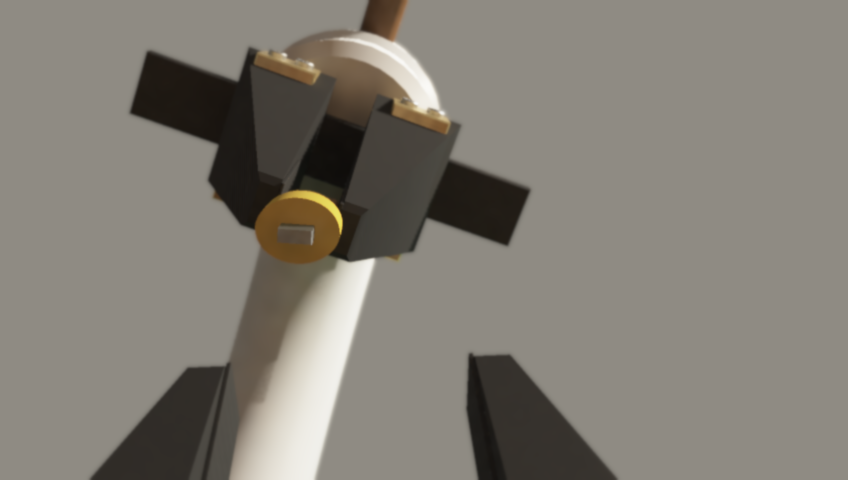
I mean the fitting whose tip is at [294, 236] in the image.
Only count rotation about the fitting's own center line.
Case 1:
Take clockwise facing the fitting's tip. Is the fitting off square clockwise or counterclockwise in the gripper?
counterclockwise
